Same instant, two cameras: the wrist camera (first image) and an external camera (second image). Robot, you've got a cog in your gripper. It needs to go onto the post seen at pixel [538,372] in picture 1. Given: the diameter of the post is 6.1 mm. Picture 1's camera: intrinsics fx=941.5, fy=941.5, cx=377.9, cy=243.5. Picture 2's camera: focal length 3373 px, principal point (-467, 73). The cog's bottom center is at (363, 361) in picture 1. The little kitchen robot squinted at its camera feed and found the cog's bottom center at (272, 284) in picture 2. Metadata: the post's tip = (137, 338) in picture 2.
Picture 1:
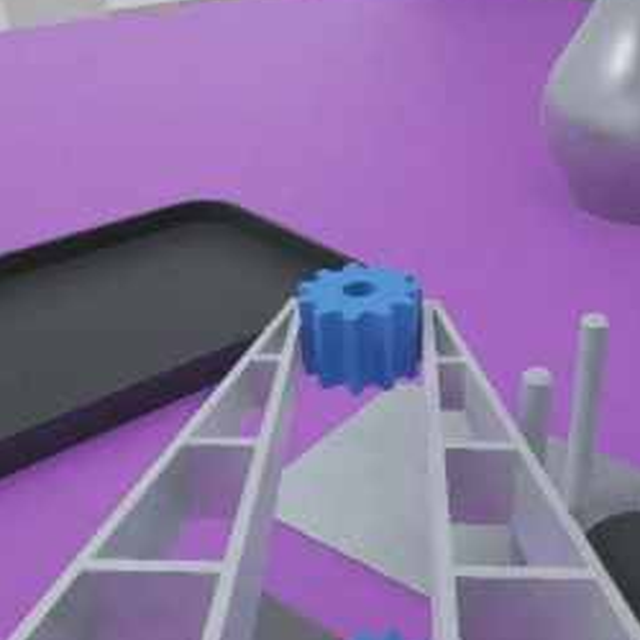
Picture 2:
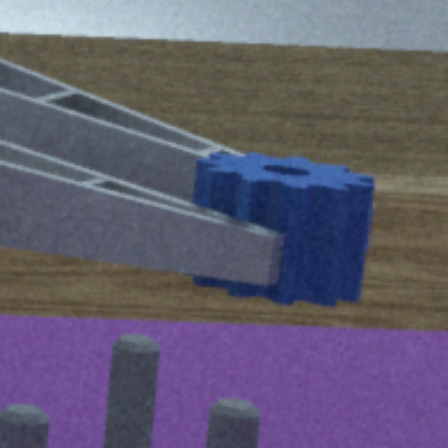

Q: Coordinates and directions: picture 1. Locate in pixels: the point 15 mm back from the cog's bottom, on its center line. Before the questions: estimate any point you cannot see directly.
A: (359, 293)
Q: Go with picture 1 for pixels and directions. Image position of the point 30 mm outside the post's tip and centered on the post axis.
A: (549, 231)
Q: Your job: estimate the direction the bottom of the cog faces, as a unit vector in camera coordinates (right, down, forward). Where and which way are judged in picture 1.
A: [0.04, 0.91, 0.41]
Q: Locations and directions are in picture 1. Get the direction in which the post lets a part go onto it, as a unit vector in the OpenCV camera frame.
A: [0.00, 0.91, 0.41]
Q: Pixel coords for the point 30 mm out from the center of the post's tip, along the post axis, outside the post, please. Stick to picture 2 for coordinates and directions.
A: (159, 110)
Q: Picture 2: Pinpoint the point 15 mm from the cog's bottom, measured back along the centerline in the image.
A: (285, 176)
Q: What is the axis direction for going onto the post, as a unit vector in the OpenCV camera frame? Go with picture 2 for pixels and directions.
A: [-0.06, 0.98, 0.20]
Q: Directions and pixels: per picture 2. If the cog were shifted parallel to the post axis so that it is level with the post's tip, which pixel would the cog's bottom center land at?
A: (271, 296)
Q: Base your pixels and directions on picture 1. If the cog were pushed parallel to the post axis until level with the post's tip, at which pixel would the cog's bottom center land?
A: (363, 368)
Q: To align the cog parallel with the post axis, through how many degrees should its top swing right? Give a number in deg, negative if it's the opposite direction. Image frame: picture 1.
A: 2
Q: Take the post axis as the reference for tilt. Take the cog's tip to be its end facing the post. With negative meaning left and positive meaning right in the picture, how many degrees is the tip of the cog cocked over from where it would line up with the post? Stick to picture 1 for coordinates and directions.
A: 2°
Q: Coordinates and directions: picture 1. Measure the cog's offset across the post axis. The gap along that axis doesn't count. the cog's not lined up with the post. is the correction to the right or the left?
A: to the right
